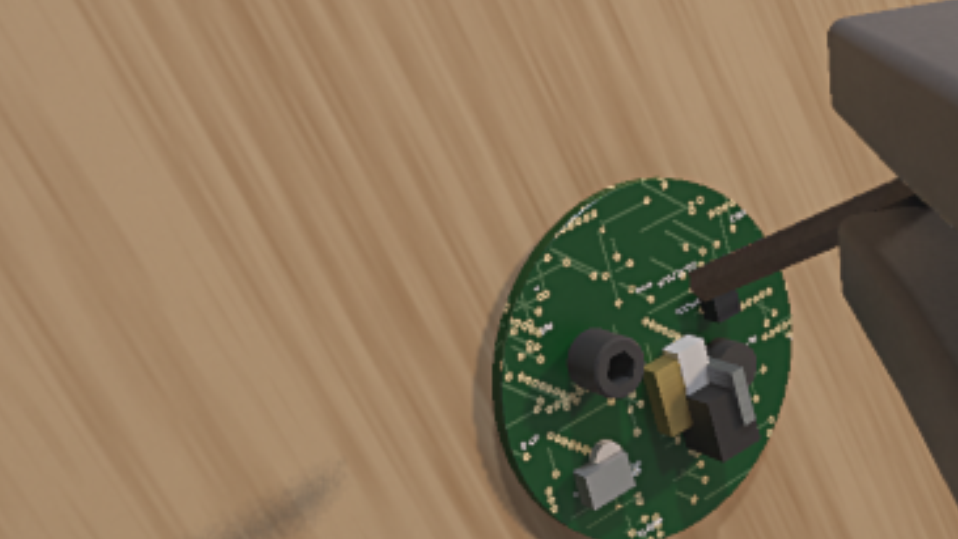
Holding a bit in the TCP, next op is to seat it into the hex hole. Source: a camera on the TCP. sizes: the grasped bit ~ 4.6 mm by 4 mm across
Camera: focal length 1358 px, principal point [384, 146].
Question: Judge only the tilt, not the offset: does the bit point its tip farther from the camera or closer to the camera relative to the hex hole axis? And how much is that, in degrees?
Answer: 9° farther

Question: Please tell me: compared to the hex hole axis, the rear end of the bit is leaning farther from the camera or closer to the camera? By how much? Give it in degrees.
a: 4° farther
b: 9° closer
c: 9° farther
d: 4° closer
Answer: b
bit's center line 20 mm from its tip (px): [813, 235]
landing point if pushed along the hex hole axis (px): [593, 258]
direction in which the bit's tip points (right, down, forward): [-0.42, 0.35, 0.84]

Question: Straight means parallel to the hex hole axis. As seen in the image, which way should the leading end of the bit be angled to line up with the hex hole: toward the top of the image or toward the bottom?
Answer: top

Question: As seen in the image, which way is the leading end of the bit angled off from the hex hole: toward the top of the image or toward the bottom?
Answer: bottom
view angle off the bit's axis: 41°

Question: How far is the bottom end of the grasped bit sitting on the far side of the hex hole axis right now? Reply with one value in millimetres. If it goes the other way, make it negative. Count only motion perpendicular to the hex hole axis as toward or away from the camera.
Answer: -10

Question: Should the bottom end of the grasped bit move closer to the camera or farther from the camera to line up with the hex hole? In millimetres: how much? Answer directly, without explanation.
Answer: 10 mm farther
